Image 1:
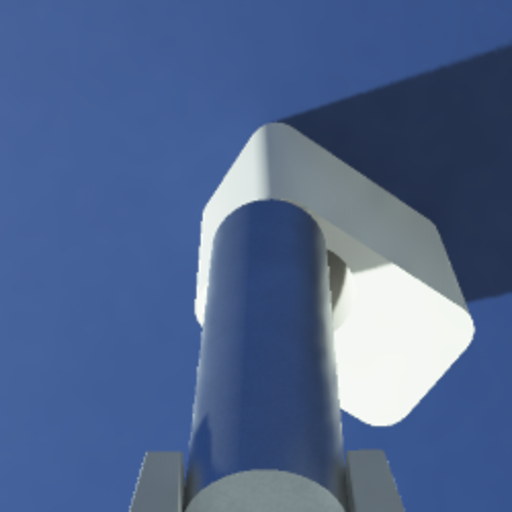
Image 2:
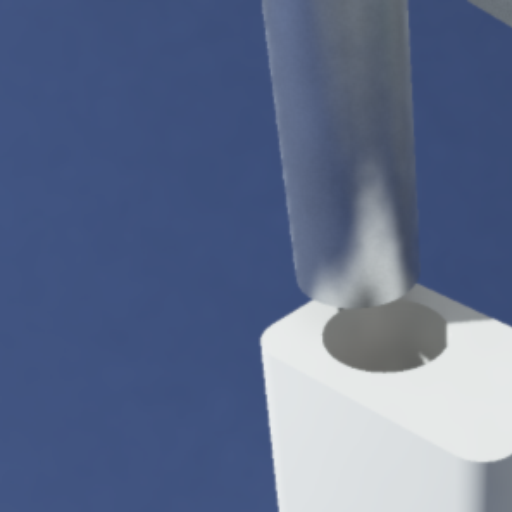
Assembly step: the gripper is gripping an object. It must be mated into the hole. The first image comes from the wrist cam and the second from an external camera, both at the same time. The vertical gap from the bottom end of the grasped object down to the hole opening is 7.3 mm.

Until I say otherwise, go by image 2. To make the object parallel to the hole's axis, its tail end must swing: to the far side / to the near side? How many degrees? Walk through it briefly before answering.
Tip at (358, 272)
50 mm back along its center line: (342, 85)
If it were straight, that would be at (349, 82)
The difference has a component of 2.7 px to the near side
At about 1.89 px/mm, that's 2.7 / 1.89 = 1.4 mm
Its tail end leans asin(1.4 / 50) = 2° that way, so its tip points to the far side
Answer: 2° to the far side

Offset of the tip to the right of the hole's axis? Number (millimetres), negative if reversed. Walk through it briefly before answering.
Tip at (358, 272), hole at (386, 334)
Gap along the axis ≈ 7.3 mm
Pushed straight in, it lands at (359, 296)
Its miss has a component of 25.1 px left
Scale that way ≈ 4.04 px/mm
Offset = 25.1 / 4.04 = 6.2 mm
Answer: -6.2

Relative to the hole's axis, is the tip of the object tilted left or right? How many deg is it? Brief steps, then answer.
Tip at (358, 272)
50 mm back along its center line: (342, 85)
If it were straight, that would be at (349, 82)
The difference has a component of 7.3 px left
At about 4.48 px/mm, that's 7.3 / 4.48 = 1.6 mm
Its tail end leans asin(1.6 / 50) = 2° that way, so its tip points right
Answer: 2° right

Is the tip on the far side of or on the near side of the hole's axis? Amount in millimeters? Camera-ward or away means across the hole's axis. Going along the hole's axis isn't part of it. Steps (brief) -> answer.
Image 2: tip at (358, 272), hole at (386, 334)
Image 1: tip at (268, 254), hole at (299, 295)
Let g be the gap along the axis, d the offset away from image 2's camera, and s the offset to the right in image 2
s ≈ -6.2 mm
In image 2 it looks 15.6 mm out along the axis: 0.82 g + 0.58 d + 0.01 s = 15.6
In image 1 it looks -11.6 mm out along the axis: 0.44 g - 0.9 d - 0.05 s = -11.6
Solving: g = 7.2 mm, d = 16.8 mm
Answer: 16.8 mm to the far side

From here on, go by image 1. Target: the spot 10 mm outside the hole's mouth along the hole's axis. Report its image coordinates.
(301, 311)

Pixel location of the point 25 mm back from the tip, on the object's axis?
(268, 299)

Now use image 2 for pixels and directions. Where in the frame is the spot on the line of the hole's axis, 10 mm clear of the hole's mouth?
(385, 299)

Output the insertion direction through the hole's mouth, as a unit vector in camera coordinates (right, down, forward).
[-0.01, 0.78, 0.63]

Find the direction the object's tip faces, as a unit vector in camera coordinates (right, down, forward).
[0.02, 0.76, 0.65]

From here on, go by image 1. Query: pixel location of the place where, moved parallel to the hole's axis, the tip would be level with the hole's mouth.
(268, 243)

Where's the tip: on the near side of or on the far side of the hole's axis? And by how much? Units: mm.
16.3 mm to the near side

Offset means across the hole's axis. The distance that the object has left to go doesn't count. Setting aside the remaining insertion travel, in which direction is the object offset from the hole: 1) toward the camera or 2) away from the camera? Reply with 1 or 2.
1
